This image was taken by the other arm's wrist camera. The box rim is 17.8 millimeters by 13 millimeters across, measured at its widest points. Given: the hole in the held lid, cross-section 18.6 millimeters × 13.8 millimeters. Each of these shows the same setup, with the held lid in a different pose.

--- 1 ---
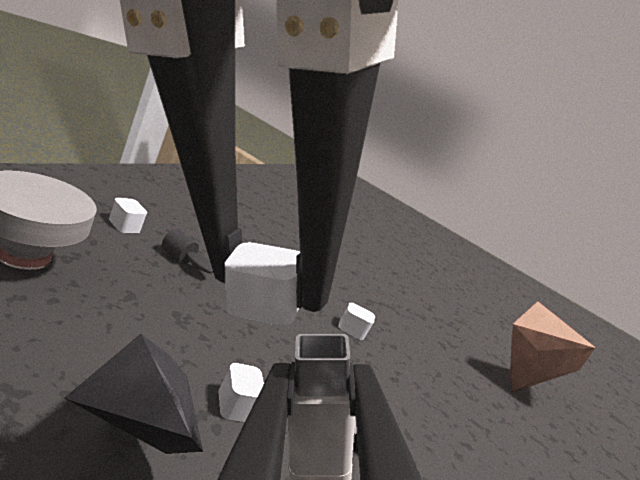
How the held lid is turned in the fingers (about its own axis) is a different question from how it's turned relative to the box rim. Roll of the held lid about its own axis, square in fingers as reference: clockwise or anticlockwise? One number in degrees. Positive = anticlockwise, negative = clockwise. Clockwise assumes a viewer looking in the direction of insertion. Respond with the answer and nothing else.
15.2
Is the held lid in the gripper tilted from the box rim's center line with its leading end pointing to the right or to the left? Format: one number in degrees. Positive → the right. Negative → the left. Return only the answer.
-3.7
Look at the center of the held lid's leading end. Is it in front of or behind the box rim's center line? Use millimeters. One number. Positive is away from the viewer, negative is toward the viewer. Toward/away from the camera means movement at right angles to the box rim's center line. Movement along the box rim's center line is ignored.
5.9
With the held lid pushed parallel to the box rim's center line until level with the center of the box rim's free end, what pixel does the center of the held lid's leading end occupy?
(266, 336)
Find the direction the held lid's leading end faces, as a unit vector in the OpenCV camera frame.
[-0.08, 0.87, 0.49]

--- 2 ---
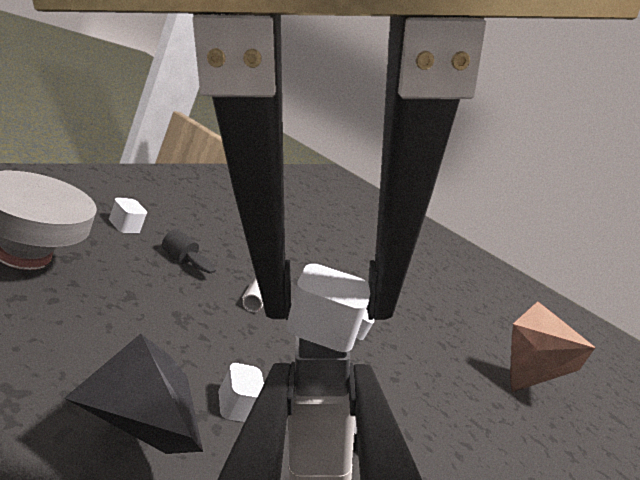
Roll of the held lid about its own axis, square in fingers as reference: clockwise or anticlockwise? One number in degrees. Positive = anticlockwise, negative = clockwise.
-14.1
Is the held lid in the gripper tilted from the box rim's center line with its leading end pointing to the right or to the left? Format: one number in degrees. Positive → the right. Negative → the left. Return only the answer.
-12.7
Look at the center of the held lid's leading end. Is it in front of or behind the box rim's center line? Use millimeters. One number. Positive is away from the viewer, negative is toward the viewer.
2.0
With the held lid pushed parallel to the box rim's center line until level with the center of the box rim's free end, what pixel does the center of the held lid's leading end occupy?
(322, 342)
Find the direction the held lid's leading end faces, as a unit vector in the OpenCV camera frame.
[-0.23, 0.86, 0.45]

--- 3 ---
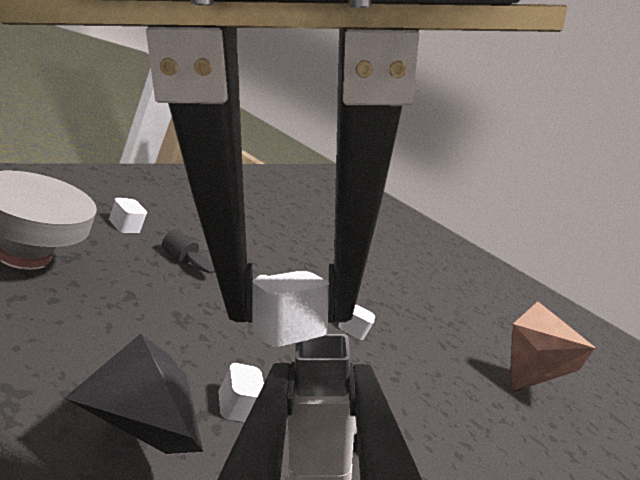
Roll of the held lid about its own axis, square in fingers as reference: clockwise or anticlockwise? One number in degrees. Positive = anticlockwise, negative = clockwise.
32.0
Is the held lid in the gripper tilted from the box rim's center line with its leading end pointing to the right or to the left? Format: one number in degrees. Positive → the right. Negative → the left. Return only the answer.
-1.5
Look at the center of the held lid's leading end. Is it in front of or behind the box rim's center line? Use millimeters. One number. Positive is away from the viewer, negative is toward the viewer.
4.2
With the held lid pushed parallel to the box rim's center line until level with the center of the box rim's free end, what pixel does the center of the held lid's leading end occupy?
(290, 338)
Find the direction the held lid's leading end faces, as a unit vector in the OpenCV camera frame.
[-0.03, 0.97, 0.24]

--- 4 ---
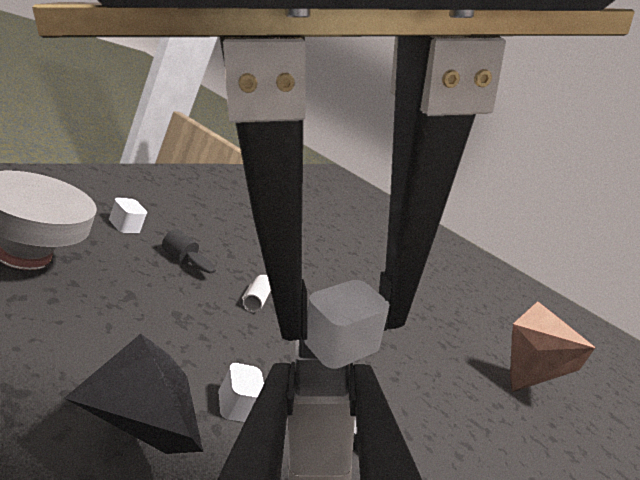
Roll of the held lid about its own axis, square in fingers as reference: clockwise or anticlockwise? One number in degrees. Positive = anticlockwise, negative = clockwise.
23.4
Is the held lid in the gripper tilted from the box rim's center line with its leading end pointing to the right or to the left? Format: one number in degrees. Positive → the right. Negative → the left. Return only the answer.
-5.9
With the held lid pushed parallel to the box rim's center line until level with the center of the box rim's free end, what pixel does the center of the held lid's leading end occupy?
(341, 347)
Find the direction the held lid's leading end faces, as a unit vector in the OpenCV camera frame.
[-0.11, 0.86, 0.50]

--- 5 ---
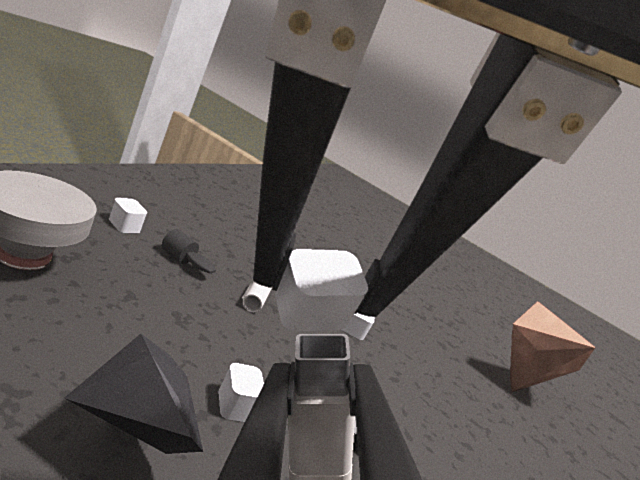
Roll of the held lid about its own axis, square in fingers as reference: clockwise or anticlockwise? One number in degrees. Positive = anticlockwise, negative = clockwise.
20.7
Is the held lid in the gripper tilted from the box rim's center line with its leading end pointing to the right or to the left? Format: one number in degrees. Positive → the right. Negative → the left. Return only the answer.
-17.2
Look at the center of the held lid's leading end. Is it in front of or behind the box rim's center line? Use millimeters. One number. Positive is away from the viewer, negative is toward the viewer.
0.2
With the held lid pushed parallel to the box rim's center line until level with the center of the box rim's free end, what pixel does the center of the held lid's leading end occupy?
(311, 345)
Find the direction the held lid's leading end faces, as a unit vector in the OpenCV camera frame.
[-0.31, 0.70, 0.65]

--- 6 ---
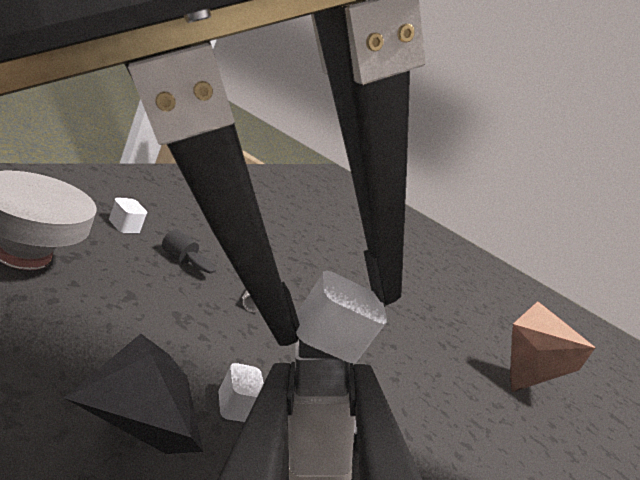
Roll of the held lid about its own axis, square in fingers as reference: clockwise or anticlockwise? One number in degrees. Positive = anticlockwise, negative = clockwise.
-24.2
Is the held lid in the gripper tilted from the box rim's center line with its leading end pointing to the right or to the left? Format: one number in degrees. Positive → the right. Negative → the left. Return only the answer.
-28.5
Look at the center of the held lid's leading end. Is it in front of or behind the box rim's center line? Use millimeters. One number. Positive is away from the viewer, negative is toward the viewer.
-1.4
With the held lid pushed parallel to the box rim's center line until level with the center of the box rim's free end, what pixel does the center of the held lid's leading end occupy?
(326, 349)
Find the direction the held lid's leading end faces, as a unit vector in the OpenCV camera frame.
[-0.49, 0.78, 0.38]

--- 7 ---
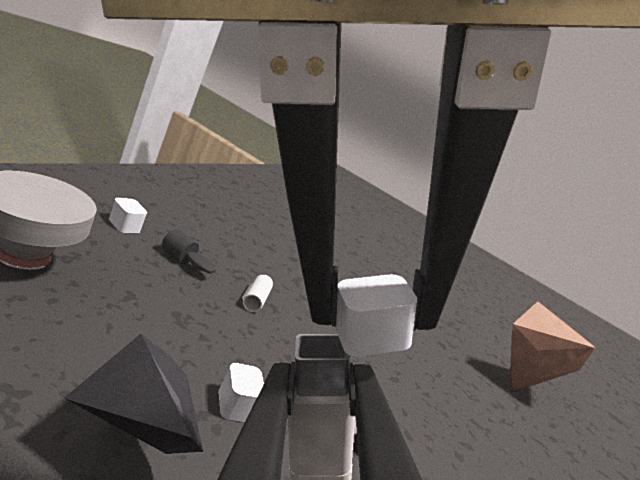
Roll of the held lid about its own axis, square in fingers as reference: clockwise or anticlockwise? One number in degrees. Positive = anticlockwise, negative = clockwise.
16.2
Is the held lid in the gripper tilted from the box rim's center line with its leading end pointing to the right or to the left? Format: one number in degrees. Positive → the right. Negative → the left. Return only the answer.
0.0
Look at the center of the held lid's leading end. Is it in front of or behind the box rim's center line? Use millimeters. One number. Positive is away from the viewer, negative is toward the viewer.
1.4
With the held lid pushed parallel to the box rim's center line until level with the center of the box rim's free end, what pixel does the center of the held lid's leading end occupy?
(372, 346)
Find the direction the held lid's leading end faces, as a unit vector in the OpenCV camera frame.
[-0.01, 0.88, 0.47]

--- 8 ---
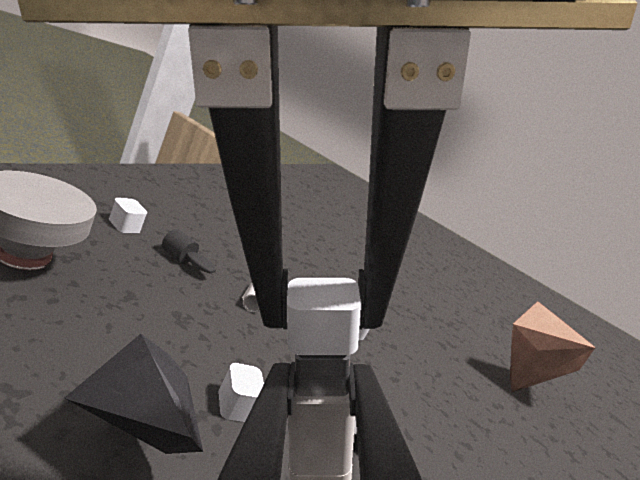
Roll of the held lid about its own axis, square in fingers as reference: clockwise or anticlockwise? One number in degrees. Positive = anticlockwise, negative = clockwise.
0.0
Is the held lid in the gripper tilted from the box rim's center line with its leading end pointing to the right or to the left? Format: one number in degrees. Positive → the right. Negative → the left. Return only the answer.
0.0
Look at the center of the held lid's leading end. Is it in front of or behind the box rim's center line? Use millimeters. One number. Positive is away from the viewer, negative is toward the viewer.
0.0
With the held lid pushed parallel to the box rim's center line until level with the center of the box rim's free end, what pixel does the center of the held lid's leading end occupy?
(322, 346)
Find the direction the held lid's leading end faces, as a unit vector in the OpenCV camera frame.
[-0.01, 0.88, 0.47]
